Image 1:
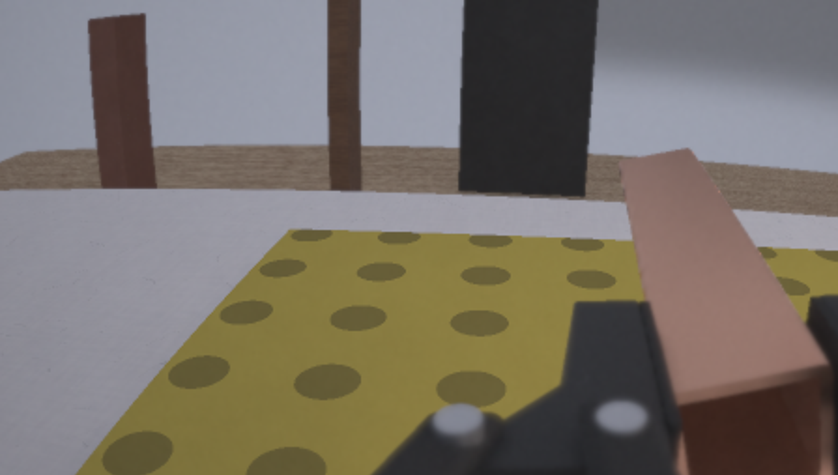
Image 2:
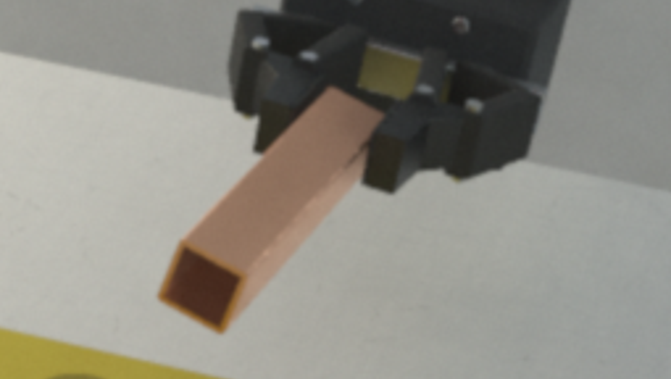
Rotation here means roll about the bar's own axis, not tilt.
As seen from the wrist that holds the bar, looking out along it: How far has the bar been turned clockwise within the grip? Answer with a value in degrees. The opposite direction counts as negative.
-11.4
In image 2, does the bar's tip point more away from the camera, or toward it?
Toward
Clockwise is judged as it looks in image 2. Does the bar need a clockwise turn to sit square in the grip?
No
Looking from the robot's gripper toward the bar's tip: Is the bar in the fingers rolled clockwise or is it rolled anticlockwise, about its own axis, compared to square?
Anticlockwise
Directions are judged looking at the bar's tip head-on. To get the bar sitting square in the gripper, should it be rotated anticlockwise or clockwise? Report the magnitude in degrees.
Anticlockwise, 11.4°
